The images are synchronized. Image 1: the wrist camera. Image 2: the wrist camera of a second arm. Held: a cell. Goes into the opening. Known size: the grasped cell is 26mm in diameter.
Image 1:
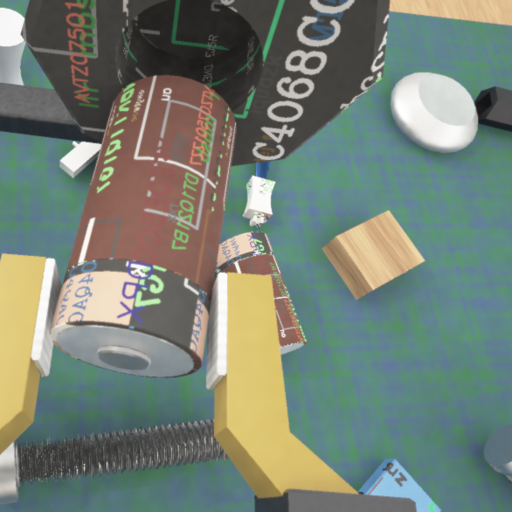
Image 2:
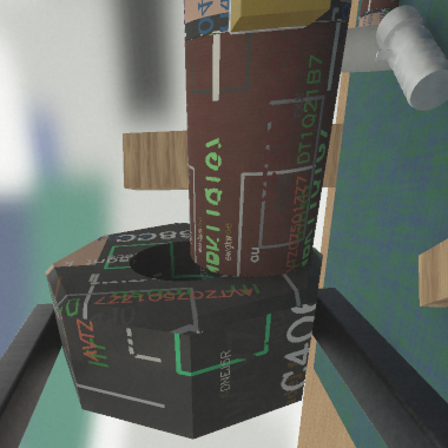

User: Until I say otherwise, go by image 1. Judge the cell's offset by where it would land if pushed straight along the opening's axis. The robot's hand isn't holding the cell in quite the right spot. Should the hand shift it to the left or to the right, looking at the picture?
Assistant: It should shift it to the right.

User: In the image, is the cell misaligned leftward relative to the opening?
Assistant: Yes

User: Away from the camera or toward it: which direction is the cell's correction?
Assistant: Toward the camera.

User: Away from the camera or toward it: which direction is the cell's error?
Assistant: Away from the camera.

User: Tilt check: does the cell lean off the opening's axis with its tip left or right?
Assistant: Right
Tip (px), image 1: [172, 126]
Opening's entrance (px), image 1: [187, 68]
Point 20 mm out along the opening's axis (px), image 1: [178, 157]
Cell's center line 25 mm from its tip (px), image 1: [150, 229]
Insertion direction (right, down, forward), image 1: [0.12, -0.92, 0.37]
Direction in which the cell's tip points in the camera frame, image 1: [0.19, -0.91, 0.37]
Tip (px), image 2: [248, 252]
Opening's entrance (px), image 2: [186, 258]
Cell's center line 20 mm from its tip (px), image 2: [254, 156]
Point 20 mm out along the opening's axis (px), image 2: [183, 165]
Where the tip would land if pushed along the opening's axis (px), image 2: [248, 256]
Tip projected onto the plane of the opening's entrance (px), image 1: [173, 123]
